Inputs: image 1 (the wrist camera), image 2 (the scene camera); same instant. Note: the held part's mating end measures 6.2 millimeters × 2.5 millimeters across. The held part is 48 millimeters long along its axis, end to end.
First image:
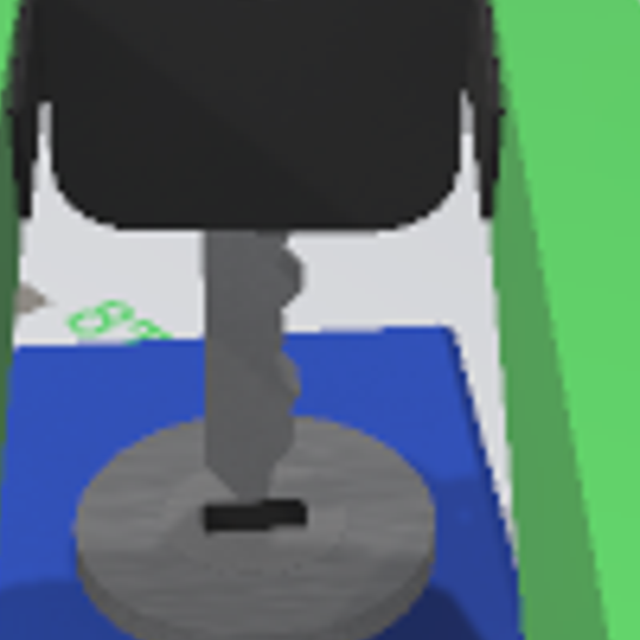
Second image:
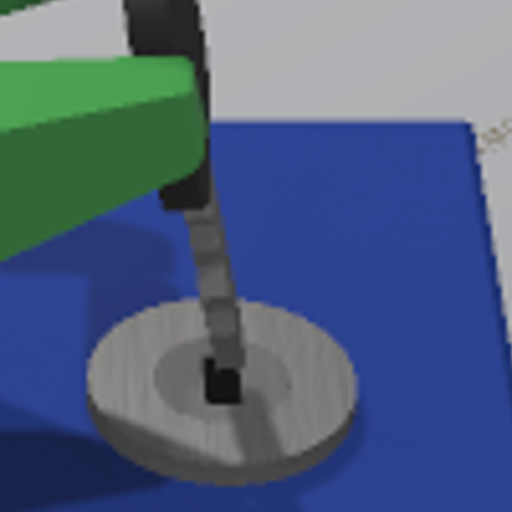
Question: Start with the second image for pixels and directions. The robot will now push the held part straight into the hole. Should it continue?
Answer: Not yet. Swing the held part's rear end 11.8° to the right and 2.1° further from the camera, pivoting on its tip. Twist it 3.7° anticlockwise, as seen from its rear end. Move the held part 1 mm to the left. Then push it straight in.
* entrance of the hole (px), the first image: [254, 515]
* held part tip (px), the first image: [253, 484]
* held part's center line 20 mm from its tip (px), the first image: [254, 261]
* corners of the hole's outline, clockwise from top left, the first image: [201, 504], [304, 498], [308, 528], [203, 534]
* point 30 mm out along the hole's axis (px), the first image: [243, 112]
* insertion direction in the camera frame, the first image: [0.02, 0.90, 0.44]
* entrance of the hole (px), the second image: [222, 379]
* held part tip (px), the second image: [230, 361]
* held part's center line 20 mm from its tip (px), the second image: [196, 185]
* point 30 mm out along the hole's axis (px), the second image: [242, 103]
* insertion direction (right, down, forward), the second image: [0.02, 0.77, 0.64]
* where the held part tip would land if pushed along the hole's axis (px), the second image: [229, 379]
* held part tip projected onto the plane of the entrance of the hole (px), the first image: [254, 509]
